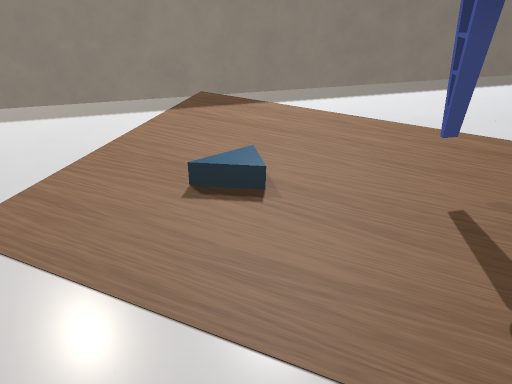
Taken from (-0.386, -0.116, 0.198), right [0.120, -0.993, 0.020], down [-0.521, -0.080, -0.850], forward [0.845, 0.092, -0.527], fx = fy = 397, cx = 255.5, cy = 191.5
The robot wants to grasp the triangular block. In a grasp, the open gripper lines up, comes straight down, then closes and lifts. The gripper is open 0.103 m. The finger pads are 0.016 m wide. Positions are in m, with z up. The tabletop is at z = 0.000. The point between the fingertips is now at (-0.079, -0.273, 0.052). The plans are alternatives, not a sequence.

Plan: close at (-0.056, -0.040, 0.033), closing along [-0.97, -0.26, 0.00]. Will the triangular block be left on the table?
Yes.

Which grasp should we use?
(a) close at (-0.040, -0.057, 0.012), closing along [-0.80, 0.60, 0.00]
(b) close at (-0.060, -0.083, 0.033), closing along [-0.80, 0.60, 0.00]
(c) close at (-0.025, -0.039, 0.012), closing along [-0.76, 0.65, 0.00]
(a)

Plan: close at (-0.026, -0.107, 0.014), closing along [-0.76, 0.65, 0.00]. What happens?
A finger hits the triangular block on the way in.

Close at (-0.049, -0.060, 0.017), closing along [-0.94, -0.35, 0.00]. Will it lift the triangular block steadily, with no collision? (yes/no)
yes

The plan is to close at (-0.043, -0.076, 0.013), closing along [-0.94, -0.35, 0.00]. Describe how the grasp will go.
It's held firmly, and lifts cleanly.

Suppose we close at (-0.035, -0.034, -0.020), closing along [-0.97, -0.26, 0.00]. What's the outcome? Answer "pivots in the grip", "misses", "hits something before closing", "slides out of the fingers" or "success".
hits something before closing

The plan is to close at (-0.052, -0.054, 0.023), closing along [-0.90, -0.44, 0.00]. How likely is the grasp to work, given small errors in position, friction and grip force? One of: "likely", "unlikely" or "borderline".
borderline
